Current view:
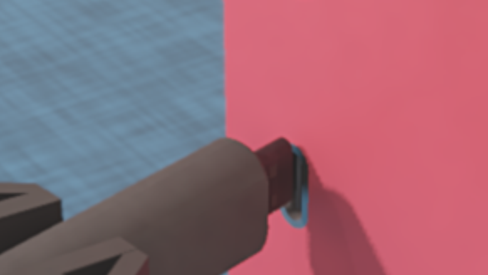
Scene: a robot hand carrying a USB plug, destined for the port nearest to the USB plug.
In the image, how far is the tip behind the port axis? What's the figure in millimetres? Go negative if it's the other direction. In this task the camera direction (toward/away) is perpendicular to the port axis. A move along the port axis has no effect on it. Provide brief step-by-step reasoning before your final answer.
Tip at (285, 169), port at (293, 186)
Gap along the axis ≈ 1.2 mm
Pushed straight in, it lands at (294, 166)
Its miss has a component of 9.0 px toward the viewer
Scale that way ≈ 5.37 px/mm
Offset = 9.0 / 5.37 = 1.7 mm
Answer: -1.7

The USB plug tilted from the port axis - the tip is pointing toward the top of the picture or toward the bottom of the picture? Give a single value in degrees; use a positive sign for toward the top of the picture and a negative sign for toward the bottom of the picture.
3

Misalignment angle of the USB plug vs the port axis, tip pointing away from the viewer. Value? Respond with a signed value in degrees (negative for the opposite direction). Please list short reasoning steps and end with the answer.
If it were straight, the USB plug would be seen about 54° from end-on
It's seen about 51° from end-on
Its rear end leans 54 - 51 = 3° toward the viewer, so its tip points away from the viewer
Answer: 3

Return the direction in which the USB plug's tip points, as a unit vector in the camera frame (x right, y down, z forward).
[0.68, -0.47, 0.56]

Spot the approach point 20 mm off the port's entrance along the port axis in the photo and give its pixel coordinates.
(153, 254)

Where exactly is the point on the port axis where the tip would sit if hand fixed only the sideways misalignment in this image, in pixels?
(285, 190)

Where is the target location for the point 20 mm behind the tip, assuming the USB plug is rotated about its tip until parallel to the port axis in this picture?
(143, 237)
